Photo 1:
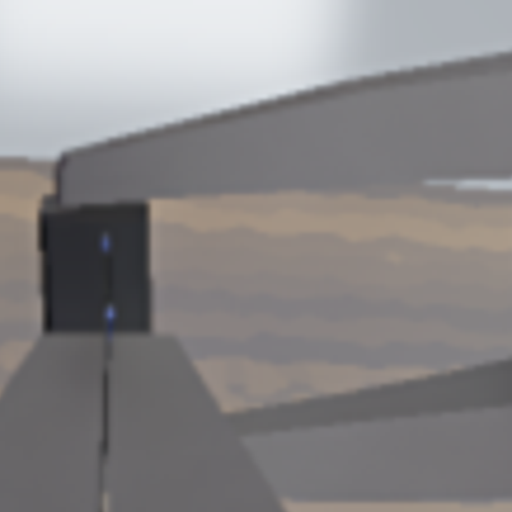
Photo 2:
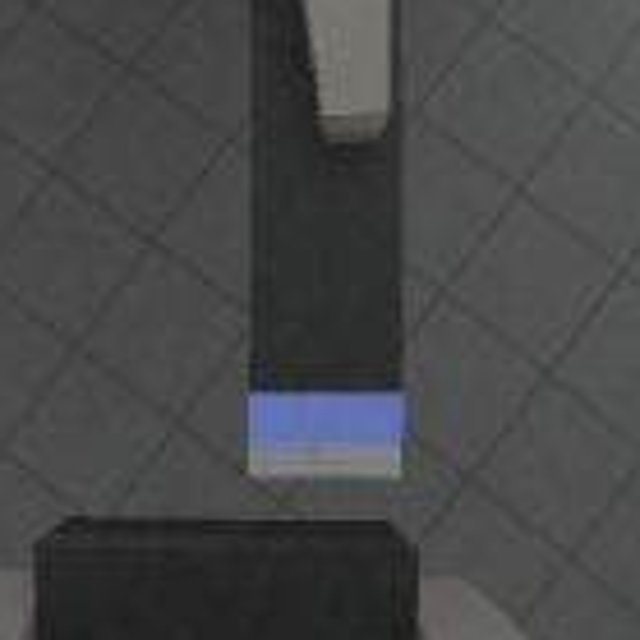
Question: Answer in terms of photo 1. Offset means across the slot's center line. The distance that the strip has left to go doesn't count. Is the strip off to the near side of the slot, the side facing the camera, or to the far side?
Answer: near

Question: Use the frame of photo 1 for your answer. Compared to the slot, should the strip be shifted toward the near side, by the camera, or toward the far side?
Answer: Toward the far side, 6.0 mm.
